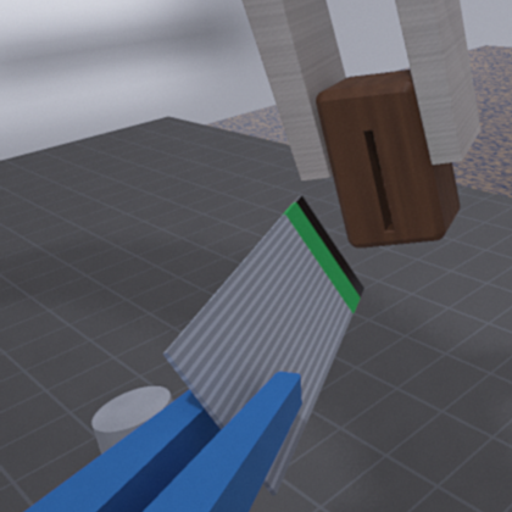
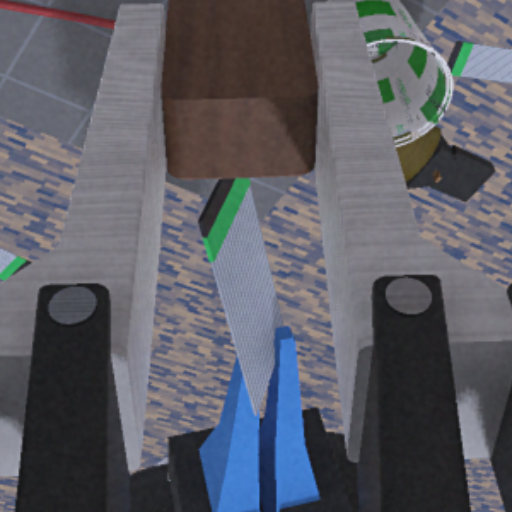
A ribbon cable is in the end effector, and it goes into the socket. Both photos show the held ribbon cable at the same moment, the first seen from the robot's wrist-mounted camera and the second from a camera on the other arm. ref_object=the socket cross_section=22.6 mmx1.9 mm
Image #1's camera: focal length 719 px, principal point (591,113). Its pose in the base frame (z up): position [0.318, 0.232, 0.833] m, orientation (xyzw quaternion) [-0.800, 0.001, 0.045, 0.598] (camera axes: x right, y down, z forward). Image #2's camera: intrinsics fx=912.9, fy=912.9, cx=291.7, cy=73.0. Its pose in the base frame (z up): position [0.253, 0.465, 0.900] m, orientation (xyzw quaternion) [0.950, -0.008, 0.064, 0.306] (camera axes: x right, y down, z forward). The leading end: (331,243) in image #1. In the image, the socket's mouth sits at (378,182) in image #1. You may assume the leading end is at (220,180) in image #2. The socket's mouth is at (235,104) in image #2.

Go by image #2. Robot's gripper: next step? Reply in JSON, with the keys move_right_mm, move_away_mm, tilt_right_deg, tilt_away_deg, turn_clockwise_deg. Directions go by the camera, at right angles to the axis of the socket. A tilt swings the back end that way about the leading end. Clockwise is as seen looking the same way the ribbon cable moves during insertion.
{"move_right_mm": 2.9, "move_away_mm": -4.4, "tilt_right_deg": -10, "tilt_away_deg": 2, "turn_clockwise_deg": 20}
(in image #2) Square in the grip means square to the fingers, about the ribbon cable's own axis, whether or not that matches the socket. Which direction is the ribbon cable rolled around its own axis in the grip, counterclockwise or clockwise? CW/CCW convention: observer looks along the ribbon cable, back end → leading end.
Counterclockwise
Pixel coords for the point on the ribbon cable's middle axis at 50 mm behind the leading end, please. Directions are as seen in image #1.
(234,404)
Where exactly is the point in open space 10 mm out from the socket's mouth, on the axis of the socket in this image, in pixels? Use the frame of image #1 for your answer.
(361,199)
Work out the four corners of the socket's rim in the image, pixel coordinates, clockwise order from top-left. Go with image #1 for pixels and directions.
(363,132), (372,131), (393,230), (384,231)
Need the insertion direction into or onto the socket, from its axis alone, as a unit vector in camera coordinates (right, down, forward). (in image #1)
[0.05, -0.26, 0.96]
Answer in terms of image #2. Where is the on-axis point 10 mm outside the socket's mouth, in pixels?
(235,151)
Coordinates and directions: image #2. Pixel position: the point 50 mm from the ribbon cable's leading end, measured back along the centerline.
(267,360)
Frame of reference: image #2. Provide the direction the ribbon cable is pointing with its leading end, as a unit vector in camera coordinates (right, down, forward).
[-0.16, -0.83, -0.54]
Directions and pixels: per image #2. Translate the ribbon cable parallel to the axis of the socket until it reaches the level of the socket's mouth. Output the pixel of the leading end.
(217,89)
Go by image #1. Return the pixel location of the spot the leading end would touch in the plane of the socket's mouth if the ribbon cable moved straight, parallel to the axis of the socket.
(369,202)
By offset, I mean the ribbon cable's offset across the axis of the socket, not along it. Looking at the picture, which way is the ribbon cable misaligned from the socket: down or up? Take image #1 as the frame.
Down
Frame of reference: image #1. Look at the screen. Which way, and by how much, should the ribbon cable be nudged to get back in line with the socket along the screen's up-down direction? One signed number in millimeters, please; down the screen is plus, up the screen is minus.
-4.7 mm
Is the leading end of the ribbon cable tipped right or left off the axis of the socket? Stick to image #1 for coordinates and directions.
Left
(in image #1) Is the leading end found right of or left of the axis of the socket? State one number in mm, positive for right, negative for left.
-2.3
